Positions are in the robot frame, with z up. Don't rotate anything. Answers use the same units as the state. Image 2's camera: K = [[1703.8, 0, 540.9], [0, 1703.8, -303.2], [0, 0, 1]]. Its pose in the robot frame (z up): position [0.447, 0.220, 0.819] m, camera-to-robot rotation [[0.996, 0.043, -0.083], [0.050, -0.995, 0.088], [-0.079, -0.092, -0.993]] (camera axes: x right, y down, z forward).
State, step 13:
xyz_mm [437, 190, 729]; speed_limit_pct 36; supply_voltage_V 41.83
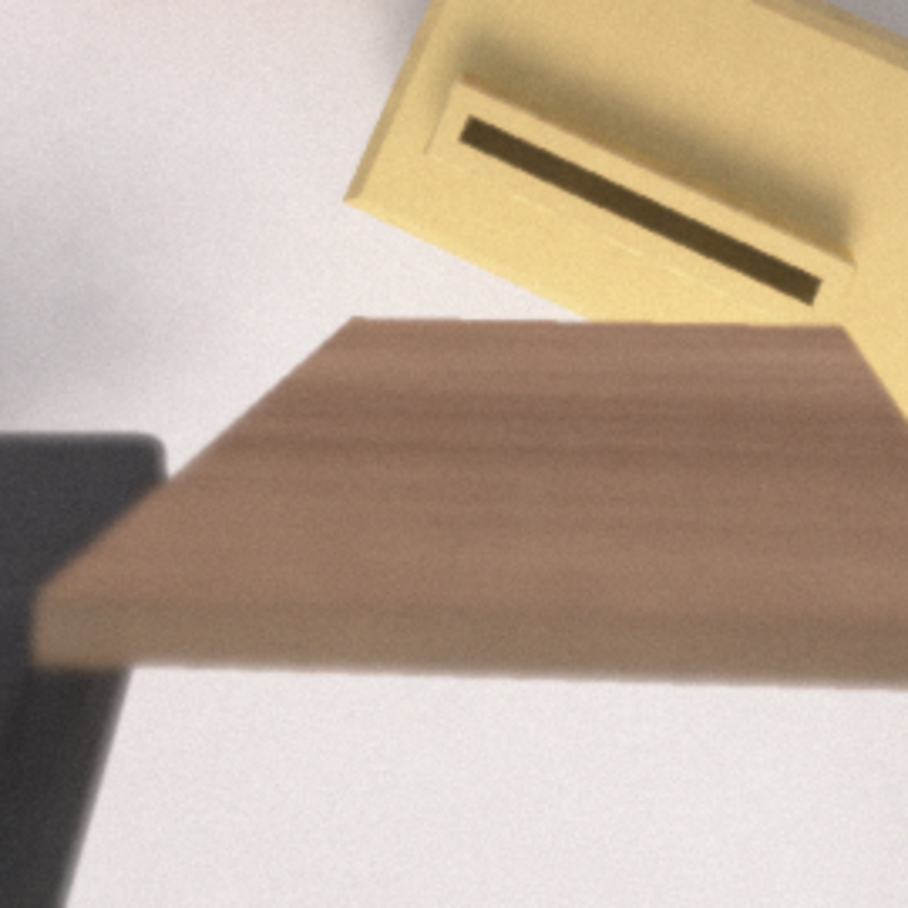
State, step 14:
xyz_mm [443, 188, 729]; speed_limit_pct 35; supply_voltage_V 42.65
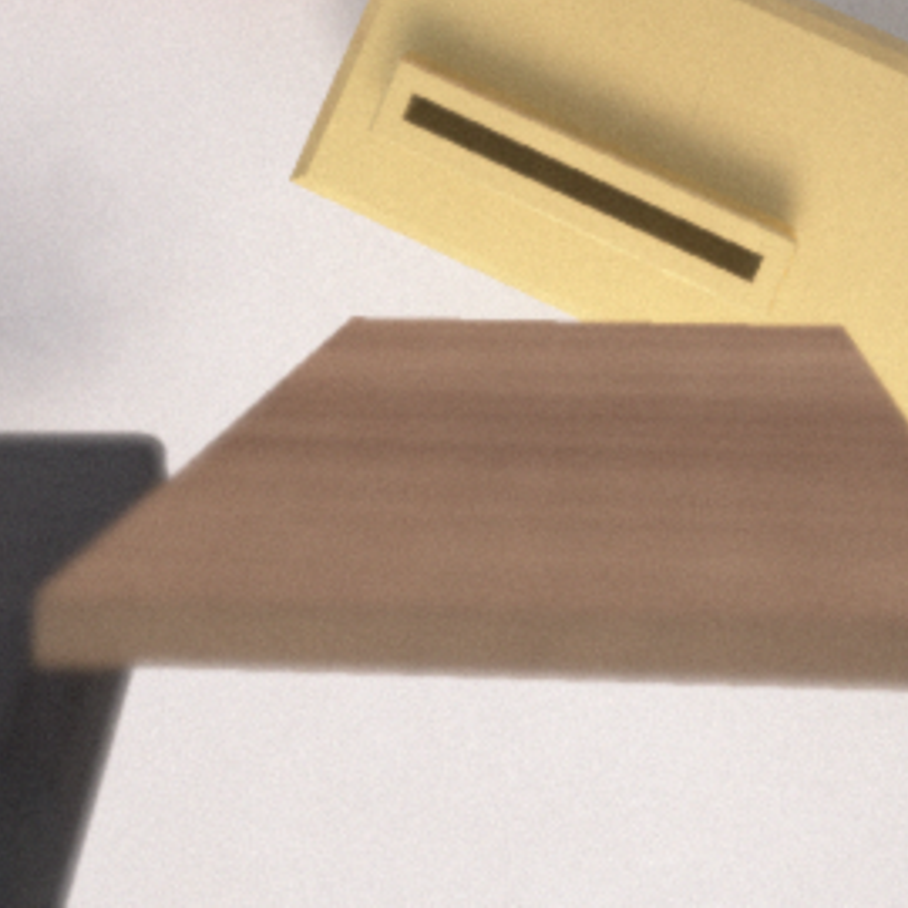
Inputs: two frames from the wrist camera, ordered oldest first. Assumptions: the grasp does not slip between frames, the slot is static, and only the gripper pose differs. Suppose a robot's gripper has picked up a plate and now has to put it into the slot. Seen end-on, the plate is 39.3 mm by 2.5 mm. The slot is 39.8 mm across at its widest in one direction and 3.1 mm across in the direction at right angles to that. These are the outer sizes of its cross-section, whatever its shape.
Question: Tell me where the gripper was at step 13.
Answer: [437, 190, 729]
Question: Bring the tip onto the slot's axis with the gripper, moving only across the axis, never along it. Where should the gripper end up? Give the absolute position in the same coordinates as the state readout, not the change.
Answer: [439, 192, 729]
